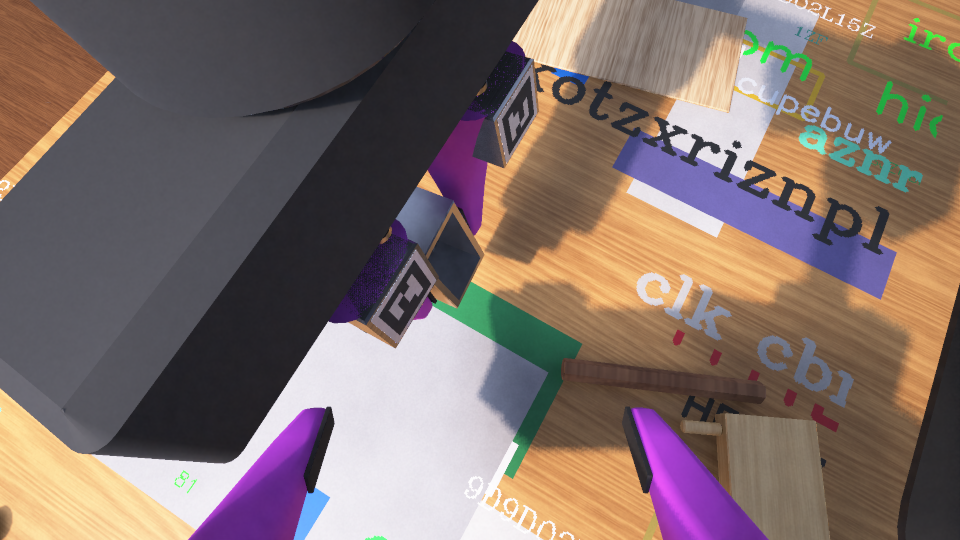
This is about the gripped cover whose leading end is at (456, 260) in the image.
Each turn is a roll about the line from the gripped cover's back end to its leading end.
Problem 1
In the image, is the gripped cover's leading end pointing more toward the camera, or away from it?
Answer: Toward

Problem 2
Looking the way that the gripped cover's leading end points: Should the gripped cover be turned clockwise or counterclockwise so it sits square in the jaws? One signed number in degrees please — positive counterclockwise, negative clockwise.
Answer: 5
